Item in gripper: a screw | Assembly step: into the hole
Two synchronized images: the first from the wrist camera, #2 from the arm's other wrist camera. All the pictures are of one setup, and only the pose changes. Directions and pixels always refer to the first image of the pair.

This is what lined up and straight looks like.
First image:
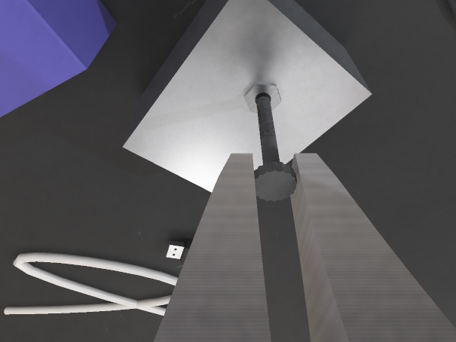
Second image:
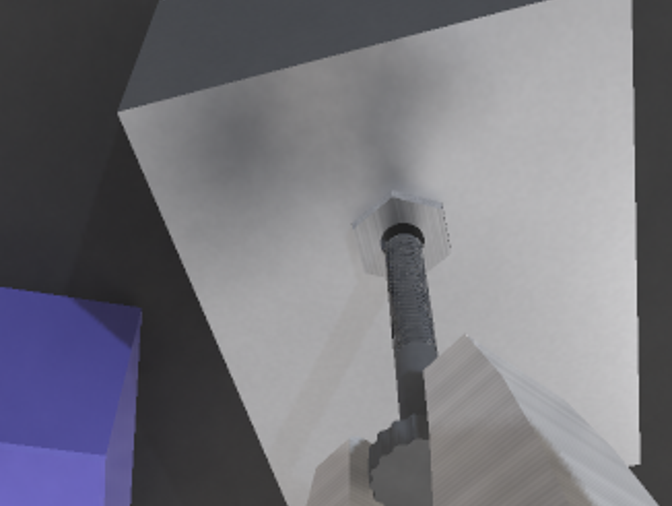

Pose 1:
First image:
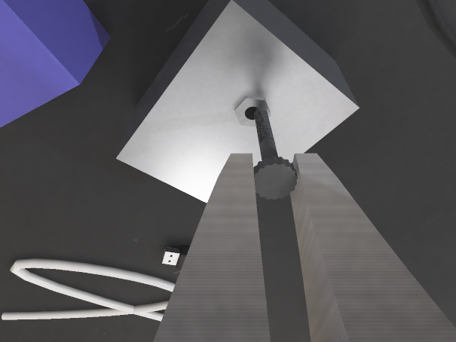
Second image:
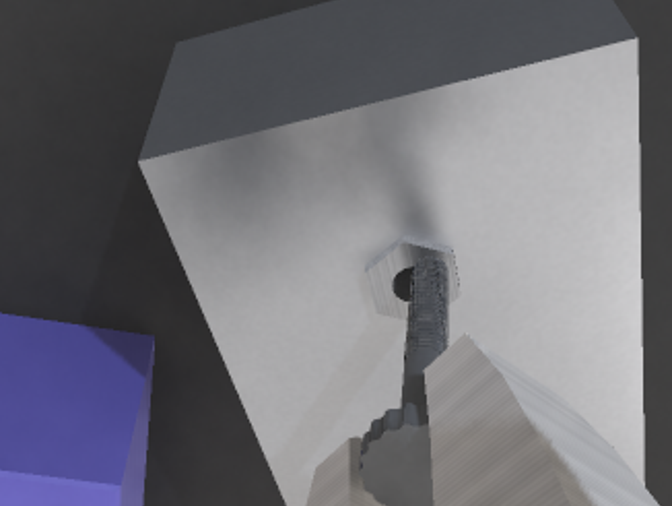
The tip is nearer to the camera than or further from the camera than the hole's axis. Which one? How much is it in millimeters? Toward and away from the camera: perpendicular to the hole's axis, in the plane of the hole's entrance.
further, 0.5 mm
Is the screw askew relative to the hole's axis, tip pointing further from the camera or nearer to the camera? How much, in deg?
further, 8°
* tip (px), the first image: (261, 114)

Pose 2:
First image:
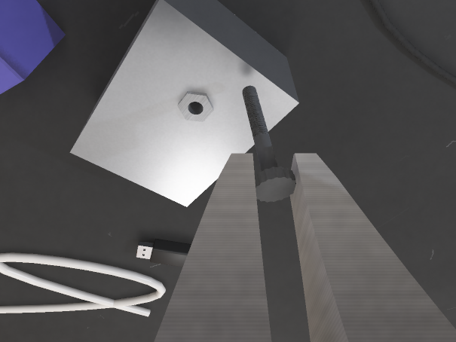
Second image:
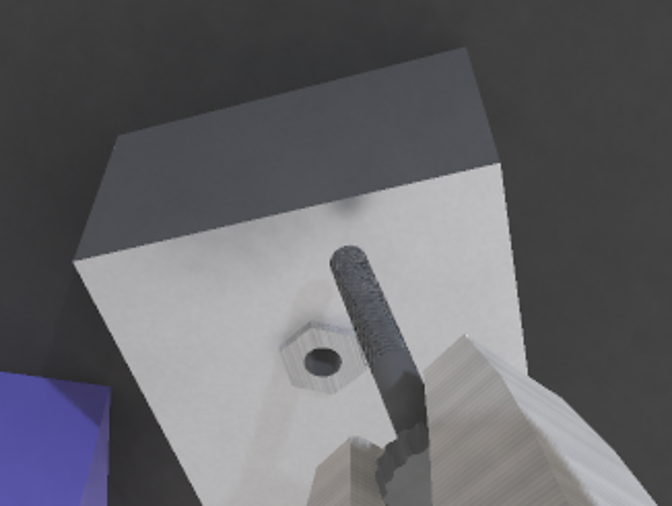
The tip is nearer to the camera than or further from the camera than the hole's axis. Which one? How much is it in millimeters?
nearer, 9.5 mm
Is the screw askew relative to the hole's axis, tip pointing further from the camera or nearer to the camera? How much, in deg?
nearer, 9°
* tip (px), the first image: (249, 91)

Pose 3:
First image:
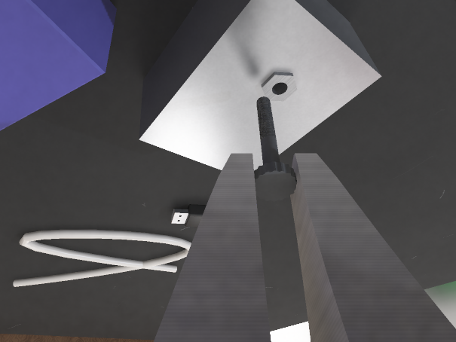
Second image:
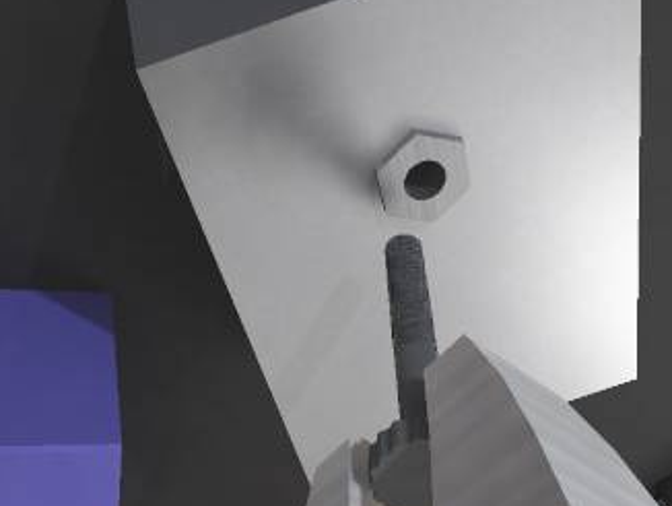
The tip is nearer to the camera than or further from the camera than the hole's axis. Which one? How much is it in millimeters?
nearer, 1.8 mm
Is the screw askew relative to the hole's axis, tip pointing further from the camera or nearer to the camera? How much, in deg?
further, 11°
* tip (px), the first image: (263, 102)

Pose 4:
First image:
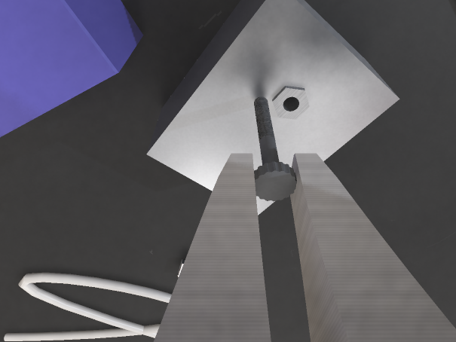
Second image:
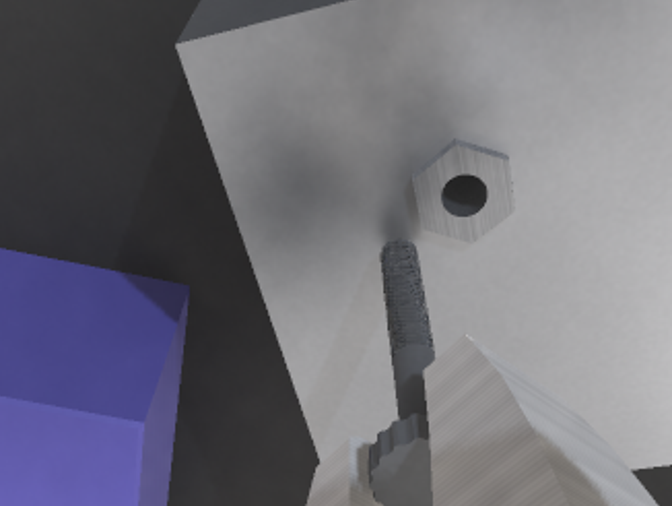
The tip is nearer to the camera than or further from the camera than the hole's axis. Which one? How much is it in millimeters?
nearer, 3.5 mm
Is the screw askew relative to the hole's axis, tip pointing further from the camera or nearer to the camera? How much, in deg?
nearer, 5°
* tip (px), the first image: (260, 102)

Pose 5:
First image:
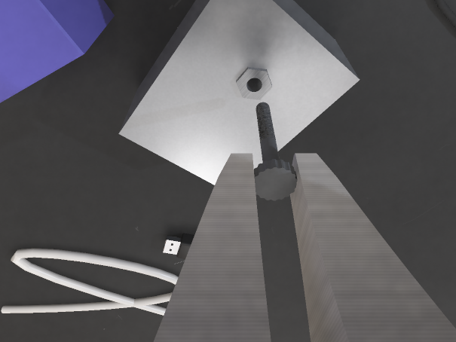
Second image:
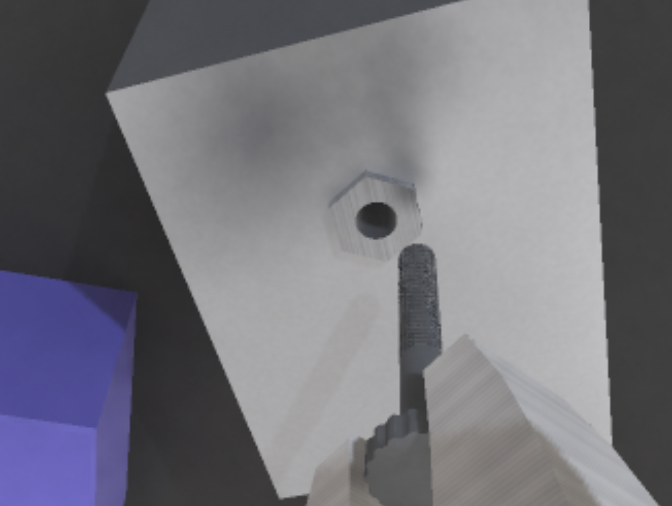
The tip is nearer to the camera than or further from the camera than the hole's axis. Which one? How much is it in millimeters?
further, 3.8 mm
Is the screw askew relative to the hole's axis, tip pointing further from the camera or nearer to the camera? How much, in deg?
further, 3°
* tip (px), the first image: (262, 107)
